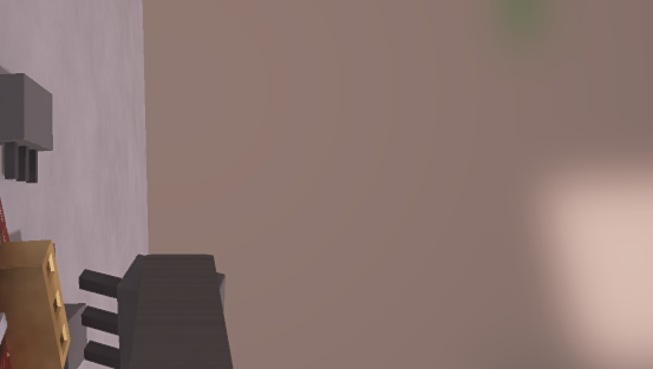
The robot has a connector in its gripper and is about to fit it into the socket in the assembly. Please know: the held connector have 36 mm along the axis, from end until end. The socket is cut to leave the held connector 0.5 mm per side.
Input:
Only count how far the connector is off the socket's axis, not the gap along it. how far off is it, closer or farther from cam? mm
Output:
closer, 3 mm
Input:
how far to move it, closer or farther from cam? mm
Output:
farther, 3 mm
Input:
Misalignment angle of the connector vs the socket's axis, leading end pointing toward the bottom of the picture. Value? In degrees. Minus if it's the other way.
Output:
-15
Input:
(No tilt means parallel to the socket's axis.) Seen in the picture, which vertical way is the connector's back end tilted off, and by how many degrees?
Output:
Down, 15°
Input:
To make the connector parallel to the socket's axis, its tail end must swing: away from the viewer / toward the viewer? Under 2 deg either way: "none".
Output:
Away
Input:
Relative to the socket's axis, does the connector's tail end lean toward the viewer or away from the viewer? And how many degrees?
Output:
Toward, 11 deg
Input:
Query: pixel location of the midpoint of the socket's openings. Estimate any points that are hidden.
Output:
(57, 305)
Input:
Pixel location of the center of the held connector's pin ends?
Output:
(84, 315)
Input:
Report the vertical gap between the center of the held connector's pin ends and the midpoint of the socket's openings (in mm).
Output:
8 mm
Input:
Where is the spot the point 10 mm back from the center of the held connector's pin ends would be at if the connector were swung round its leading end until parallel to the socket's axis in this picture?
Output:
(122, 313)
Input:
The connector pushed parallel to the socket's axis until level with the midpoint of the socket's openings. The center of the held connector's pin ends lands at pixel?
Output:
(54, 316)
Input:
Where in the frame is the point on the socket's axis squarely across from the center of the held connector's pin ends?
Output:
(87, 304)
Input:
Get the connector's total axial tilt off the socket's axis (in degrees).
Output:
19 deg
